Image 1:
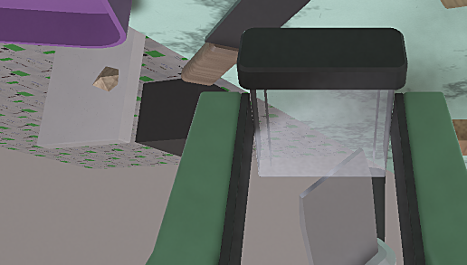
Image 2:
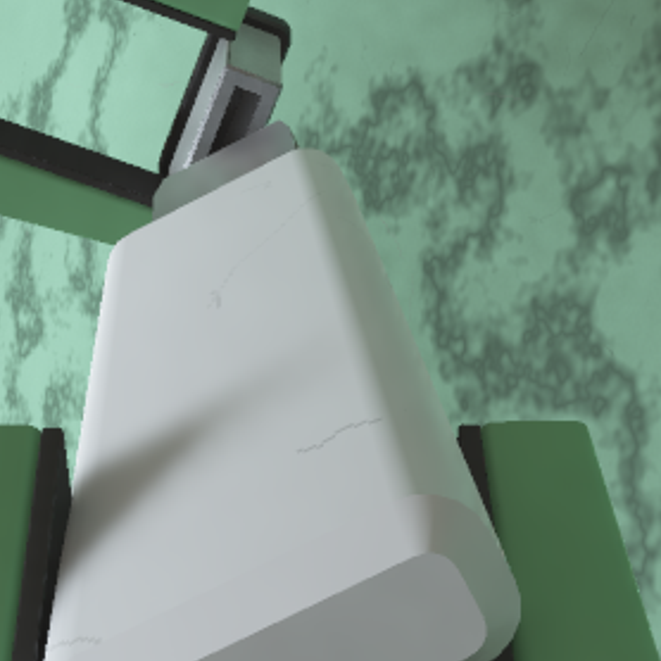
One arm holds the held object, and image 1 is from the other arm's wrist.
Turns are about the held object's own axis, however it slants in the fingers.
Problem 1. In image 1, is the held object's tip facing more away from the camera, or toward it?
Toward
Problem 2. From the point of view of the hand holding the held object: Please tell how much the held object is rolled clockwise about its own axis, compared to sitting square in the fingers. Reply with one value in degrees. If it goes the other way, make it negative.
-27
